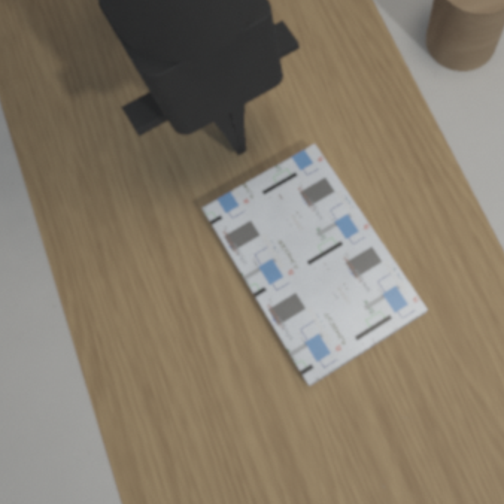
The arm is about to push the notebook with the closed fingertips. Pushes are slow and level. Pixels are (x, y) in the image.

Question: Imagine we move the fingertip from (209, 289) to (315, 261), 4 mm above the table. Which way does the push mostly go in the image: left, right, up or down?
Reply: right

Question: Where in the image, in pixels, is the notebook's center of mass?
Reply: (312, 260)

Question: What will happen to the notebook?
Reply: It slides along with almost no turn.
